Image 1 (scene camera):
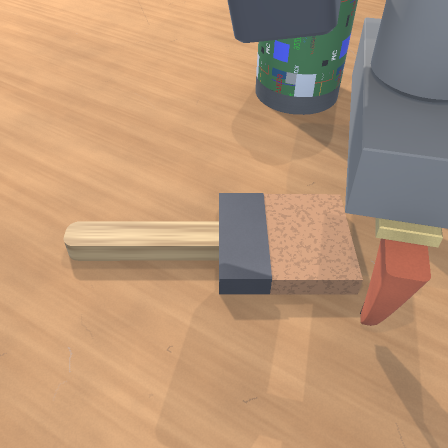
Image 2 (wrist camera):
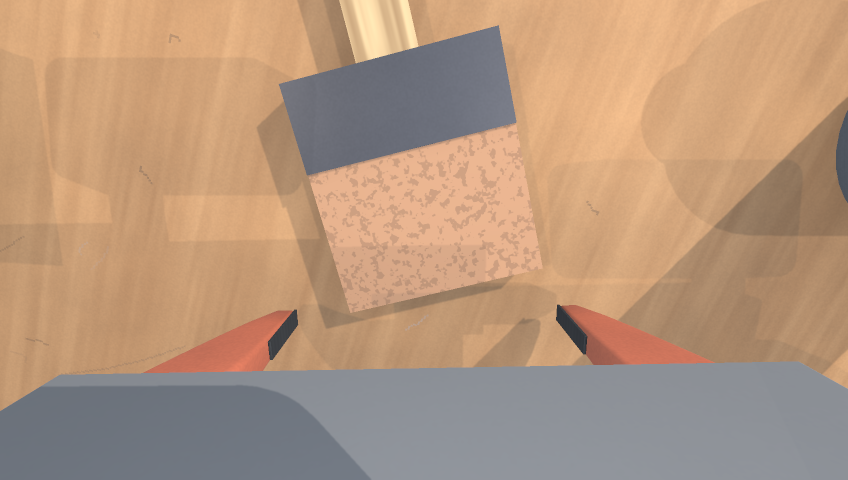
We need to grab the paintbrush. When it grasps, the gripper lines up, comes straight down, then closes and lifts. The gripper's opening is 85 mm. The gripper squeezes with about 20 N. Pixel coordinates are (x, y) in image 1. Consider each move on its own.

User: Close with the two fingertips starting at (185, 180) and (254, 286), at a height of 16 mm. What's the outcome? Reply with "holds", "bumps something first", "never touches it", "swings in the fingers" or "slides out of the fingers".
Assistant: never touches it

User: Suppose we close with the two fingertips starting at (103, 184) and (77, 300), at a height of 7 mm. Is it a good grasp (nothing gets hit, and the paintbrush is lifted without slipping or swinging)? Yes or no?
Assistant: Yes

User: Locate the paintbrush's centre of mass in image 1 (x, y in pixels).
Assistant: (239, 240)
